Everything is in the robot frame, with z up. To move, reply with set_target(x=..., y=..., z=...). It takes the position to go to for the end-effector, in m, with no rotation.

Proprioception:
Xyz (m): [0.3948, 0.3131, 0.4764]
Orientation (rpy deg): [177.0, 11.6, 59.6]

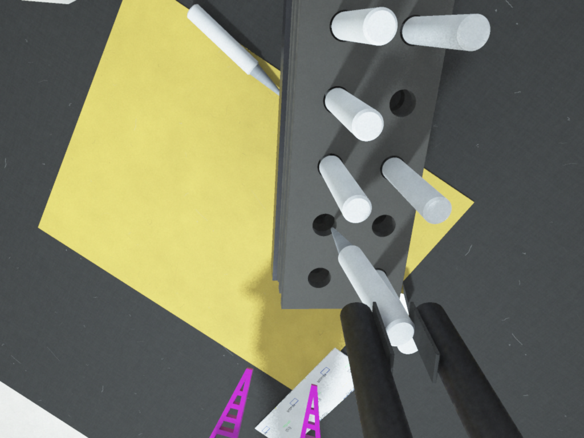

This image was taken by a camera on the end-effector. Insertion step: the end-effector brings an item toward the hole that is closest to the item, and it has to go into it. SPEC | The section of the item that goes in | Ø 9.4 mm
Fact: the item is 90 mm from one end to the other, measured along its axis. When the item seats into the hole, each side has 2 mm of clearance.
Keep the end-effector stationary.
set_target(x=0.3948, y=0.3131, z=0.4764)
